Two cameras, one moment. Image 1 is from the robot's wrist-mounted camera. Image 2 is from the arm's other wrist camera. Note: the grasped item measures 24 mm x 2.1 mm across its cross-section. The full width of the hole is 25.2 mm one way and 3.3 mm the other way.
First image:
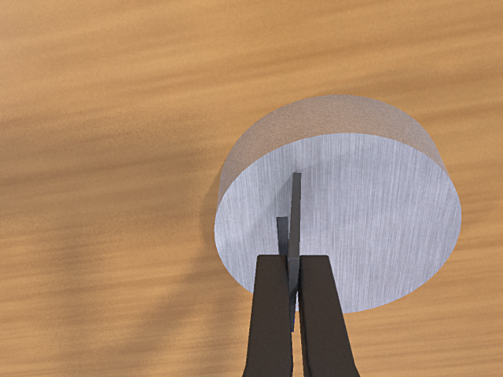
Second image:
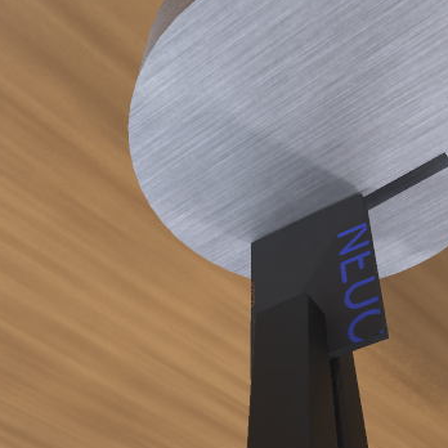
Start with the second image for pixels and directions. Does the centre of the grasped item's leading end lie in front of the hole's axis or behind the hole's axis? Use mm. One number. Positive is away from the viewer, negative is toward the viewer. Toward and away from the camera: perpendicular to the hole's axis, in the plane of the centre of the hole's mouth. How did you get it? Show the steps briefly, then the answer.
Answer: The second image: leading end at [306, 221], hole at [387, 191]
The first image: leading end at [294, 208], hole at [283, 249]
Let g be the gap along the axis, d the offset away from the second image's camera, and s the offset to the right in the second image
s ≈ -15.7 mm
In the second image it looks 2.0 mm out along the axis: 0.62 g + 0.78 d + 0.07 s = 2.0
In the first image it looks -10.8 mm out along the axis: 0.7 g - 0.3 d + 0.65 s = -10.8
Solving: g = 0.6 mm, d = 3.5 mm
Final answer: 3.5
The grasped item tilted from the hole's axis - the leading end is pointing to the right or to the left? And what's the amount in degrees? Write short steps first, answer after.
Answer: Leading end at [306, 221]
10 mm back along its center line: [309, 259]
If it were straight, that would be at [309, 256]
The difference has a component of 0.6 px to the left
At about 5.54 px/mm, that's 0.6 / 5.54 = 0.1 mm
Its rear end leans asin(0.1 / 10) = 1° that way, so its leading end points to the right
Final answer: 1° right
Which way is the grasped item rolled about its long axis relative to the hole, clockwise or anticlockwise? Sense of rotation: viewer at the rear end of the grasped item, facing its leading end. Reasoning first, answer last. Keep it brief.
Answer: Across its leading end, its midline runs from [254, 245] to [363, 196]
Matched to the hole, that would run from [256, 247] to [360, 192]
So it's rolled about 5° clockwise
Final answer: clockwise
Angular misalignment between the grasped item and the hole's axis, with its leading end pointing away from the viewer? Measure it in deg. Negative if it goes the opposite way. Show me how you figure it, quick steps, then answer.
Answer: If it were straight, the grasped item would be seen about 40° from end-on
It's seen about 44° from end-on
Its rear end leans 44 - 40 = 4° away from the viewer, so its leading end points toward the viewer
Final answer: -4
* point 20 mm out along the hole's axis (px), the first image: [285, 303]
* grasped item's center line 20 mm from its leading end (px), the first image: [293, 260]
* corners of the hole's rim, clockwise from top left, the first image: [276, 216], [288, 216], [290, 278], [280, 278]
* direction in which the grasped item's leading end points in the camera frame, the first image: [0.08, -0.60, 0.80]
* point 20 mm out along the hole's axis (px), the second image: [404, 265]
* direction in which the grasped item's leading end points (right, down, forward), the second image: [0.00, -0.70, 0.72]
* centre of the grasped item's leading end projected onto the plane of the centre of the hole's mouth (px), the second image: [306, 219]
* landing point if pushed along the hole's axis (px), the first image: [294, 207]
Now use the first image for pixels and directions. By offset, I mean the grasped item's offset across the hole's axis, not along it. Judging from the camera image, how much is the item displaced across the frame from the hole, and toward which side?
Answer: 3.5 mm toward the right
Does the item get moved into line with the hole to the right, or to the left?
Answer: left
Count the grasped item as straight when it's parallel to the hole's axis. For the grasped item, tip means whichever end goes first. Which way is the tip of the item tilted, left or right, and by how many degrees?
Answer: Right, 3 degrees
